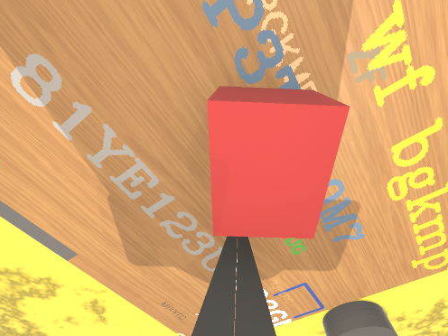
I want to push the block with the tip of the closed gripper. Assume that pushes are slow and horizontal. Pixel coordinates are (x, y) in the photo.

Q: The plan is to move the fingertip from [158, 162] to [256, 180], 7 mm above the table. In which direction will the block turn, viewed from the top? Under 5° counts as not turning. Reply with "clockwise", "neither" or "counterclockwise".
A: counterclockwise
